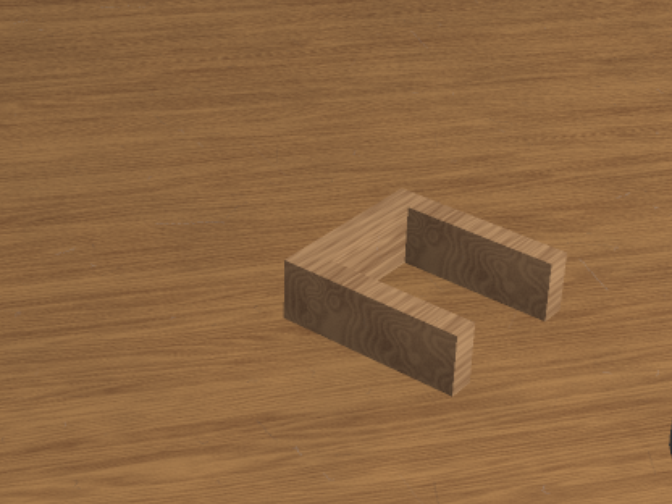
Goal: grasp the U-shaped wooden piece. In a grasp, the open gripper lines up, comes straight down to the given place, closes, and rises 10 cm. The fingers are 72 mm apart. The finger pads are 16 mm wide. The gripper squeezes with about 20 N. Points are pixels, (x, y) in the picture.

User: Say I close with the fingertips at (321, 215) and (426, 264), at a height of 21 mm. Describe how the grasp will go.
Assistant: It's held firmly, and lifts cleanly.
